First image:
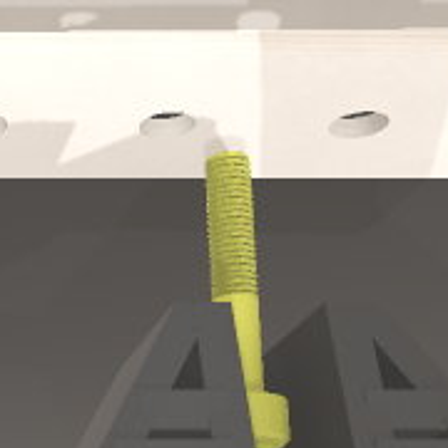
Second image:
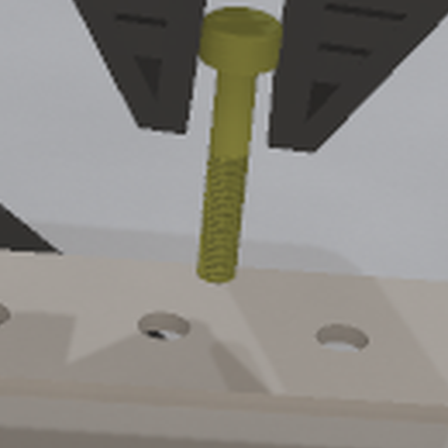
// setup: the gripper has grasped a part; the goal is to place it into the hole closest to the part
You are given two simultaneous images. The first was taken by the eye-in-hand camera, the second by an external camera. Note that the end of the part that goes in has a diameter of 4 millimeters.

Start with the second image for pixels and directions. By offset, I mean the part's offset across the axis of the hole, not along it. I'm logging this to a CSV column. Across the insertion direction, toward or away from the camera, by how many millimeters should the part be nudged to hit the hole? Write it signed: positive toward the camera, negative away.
2.7

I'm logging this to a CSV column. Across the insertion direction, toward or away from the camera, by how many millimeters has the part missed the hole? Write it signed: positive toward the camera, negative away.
-2.7

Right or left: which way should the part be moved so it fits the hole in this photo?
left
